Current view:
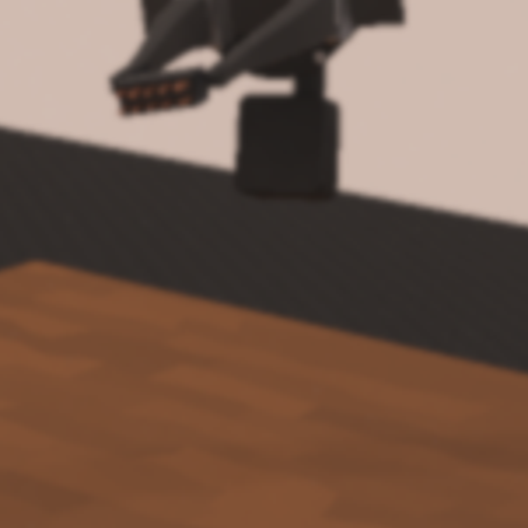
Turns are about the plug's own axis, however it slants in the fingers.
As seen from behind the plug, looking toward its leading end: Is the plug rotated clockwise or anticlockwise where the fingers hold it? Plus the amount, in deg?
4.8° clockwise
